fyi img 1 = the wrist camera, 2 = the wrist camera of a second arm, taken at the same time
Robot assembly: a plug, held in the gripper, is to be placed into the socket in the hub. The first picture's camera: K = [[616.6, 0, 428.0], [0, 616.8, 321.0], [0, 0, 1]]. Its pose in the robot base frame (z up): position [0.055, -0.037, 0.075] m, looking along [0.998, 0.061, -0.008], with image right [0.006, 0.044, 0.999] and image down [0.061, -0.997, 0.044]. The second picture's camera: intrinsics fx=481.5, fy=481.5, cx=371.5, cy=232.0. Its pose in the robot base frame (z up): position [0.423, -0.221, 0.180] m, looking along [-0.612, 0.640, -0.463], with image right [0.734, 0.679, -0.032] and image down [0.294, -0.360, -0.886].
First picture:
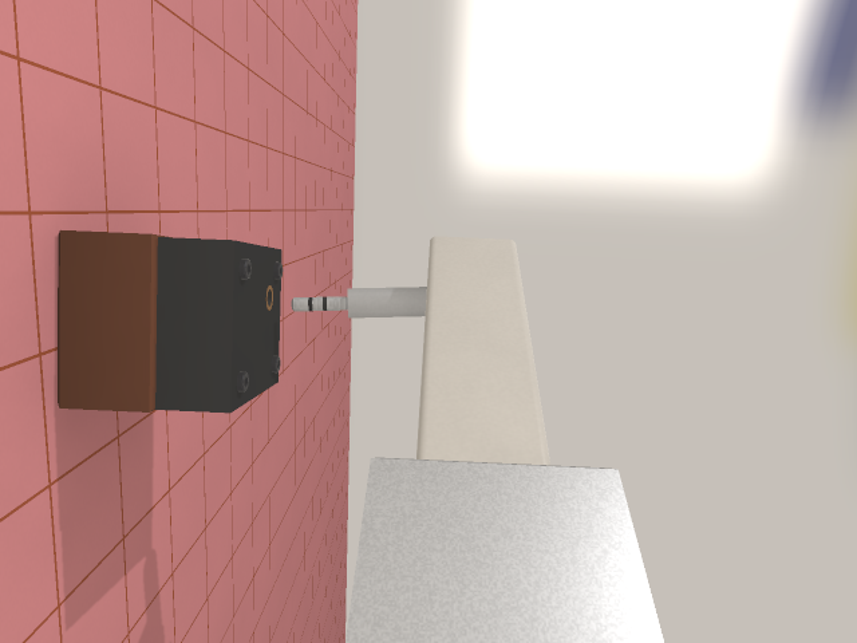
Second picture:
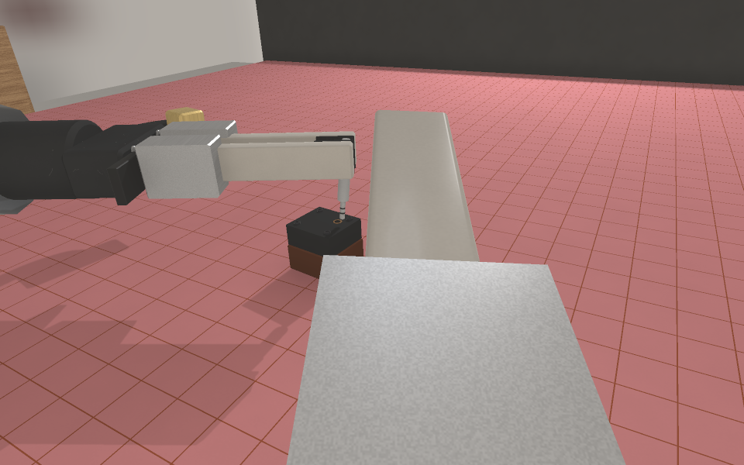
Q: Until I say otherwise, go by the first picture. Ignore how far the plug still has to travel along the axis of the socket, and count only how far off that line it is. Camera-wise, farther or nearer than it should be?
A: Farther
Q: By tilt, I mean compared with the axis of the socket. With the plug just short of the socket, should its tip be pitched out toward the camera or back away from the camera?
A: Back away from the camera
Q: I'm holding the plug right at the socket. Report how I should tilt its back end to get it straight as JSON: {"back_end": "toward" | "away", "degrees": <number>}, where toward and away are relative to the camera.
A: {"back_end": "toward", "degrees": 5}
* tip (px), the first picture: [292, 304]
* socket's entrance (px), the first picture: [269, 297]
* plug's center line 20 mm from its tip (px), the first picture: [372, 302]
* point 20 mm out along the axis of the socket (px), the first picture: [352, 301]
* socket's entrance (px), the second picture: [337, 221]
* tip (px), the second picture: [342, 218]
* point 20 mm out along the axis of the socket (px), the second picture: [335, 194]
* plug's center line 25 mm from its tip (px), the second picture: [343, 183]
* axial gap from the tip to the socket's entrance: 4.2 mm
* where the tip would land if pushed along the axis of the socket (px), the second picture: [342, 224]
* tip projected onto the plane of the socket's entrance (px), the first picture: [275, 303]
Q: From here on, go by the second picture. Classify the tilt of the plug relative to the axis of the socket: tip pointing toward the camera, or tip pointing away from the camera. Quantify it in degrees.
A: away, 1°
